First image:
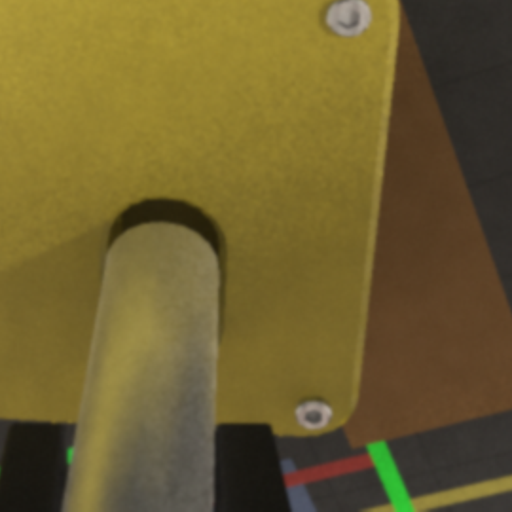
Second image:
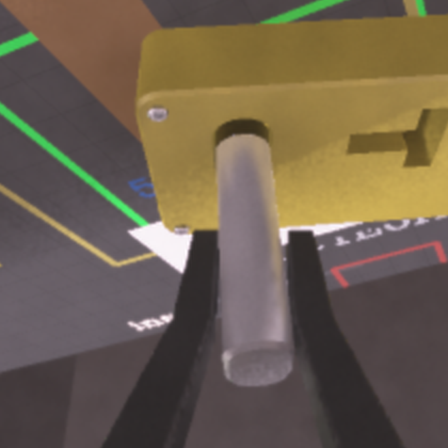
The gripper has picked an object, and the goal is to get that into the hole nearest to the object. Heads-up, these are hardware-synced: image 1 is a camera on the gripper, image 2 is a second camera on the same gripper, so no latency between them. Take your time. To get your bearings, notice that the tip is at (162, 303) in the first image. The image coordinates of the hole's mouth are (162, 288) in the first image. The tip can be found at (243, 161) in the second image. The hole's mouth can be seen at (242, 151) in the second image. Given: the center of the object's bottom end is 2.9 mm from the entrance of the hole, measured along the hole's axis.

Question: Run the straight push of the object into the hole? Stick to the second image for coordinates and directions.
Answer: Yes. It's lined up and straight, so slide it straight in.
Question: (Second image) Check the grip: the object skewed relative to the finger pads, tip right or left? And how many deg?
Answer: Left, 4.6°
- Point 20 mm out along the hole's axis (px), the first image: (150, 409)
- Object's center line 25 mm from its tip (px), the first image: (146, 467)
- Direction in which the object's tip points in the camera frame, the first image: [0.08, -0.43, 0.90]
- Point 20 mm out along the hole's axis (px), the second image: (248, 224)
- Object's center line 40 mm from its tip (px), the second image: (256, 334)
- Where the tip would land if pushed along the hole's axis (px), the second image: (242, 151)
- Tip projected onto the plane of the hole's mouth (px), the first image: (163, 287)
